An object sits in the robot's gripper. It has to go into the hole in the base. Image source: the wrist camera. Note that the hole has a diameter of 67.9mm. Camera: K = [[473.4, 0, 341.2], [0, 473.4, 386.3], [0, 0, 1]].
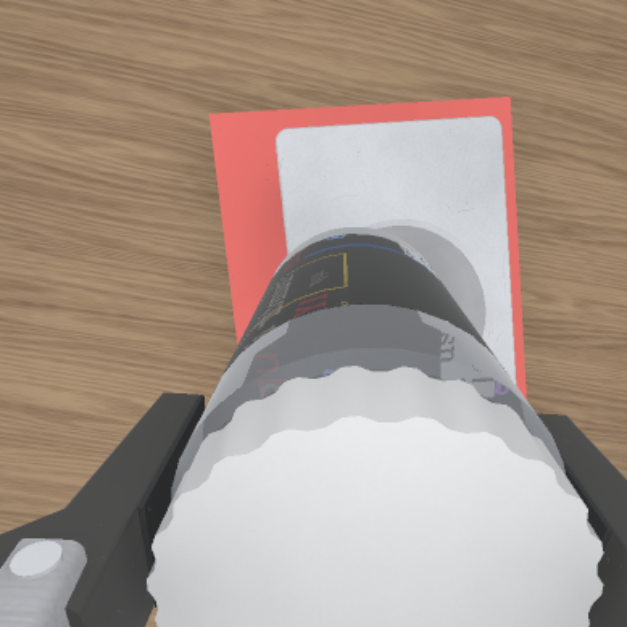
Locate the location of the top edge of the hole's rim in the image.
[403, 224]

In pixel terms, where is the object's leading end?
[353, 318]

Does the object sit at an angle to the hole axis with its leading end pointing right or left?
right

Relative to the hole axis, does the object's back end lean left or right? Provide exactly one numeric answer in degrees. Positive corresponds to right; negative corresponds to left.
-5

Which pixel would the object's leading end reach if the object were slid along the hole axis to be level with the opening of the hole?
[347, 320]

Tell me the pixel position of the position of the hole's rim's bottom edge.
[401, 402]

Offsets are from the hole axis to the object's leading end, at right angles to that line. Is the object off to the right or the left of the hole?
It's off to the left.

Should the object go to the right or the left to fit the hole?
It should go to the right.

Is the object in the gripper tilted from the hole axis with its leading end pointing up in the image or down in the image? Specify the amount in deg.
up, 21°

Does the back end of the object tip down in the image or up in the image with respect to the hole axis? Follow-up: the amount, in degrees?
down, 21°

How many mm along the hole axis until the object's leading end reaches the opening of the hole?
Can't tell exactly from nearly end-on: about 11 to 31 mm. A side view would settle it.

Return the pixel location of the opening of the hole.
[402, 315]

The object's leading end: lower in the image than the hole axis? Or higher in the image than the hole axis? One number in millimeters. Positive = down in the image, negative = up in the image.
2

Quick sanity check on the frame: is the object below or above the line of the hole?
Below

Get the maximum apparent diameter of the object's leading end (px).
166 px

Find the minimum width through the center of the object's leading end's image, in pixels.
158 px
